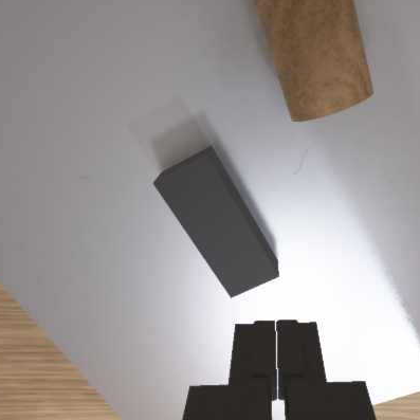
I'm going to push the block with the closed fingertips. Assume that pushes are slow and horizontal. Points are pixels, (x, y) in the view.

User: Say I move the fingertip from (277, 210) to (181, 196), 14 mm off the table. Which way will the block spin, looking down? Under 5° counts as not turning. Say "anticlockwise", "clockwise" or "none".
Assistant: anticlockwise
